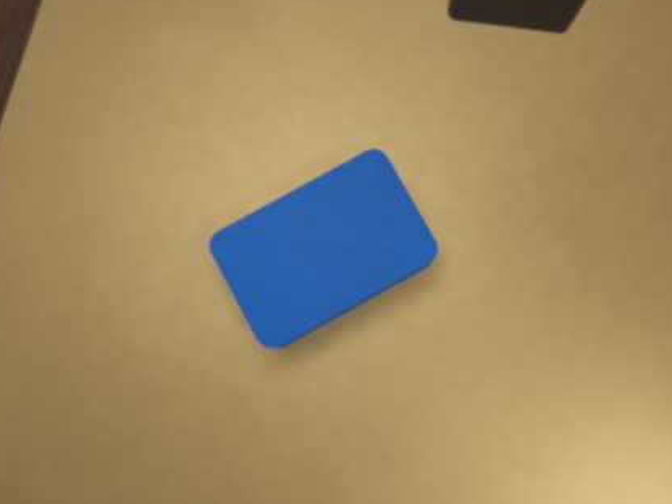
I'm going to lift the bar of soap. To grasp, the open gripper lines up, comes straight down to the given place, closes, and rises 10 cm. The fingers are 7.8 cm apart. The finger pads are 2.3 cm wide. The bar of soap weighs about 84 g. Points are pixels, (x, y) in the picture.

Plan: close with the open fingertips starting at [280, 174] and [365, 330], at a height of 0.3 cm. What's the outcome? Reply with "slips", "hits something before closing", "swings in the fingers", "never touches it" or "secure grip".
secure grip
